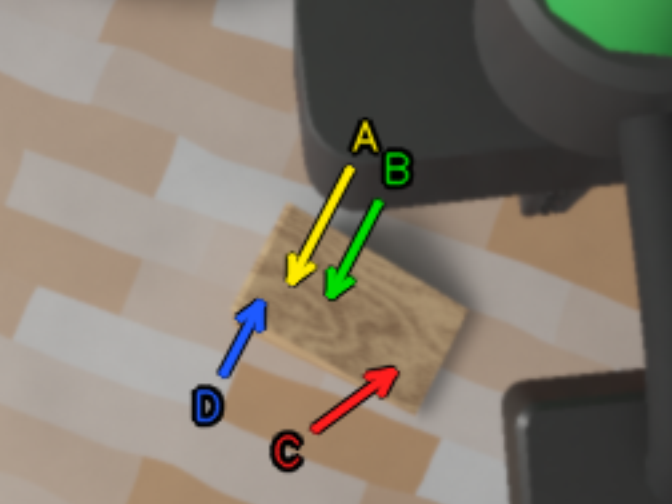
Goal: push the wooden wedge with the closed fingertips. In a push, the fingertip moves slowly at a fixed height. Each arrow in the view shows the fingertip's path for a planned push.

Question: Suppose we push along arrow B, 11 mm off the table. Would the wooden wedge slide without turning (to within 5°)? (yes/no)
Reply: yes
